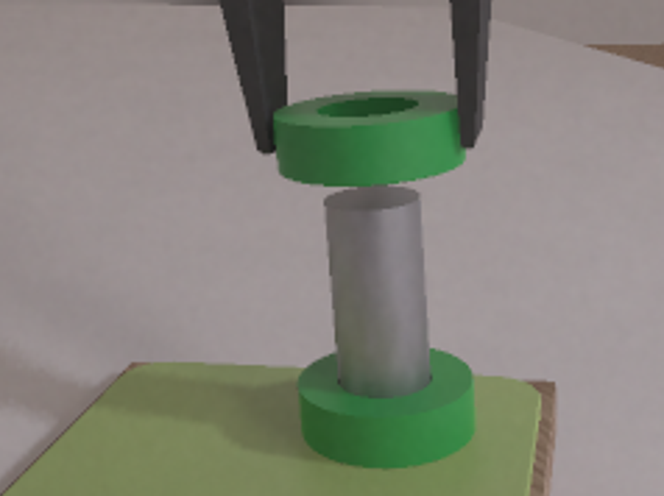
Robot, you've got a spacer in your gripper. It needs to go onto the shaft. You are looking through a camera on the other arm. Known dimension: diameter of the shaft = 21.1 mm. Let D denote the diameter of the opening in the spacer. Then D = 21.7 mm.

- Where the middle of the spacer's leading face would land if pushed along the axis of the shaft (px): (373, 203)
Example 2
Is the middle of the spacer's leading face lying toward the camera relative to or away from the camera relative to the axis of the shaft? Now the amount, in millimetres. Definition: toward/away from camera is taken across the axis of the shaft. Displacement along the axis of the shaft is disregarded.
Hard to tell from this view: probably between 12.0 mm toward and 1.0 mm toward. I'd look again from closer, or from another side.
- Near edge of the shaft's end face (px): (372, 210)
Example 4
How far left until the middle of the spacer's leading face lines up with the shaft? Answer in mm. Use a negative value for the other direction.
0.4
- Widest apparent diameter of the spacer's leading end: 188 px
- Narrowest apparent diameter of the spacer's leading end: 42 px
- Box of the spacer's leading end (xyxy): [278, 142, 466, 187]
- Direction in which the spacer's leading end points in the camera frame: [0.10, 0.97, 0.24]
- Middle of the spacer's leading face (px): (371, 163)
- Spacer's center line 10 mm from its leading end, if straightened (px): (367, 117)
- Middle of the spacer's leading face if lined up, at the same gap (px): (368, 158)
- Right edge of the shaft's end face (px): (420, 194)
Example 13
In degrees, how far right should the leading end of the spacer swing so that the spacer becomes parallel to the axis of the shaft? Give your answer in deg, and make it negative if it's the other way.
0
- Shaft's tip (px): (371, 197)
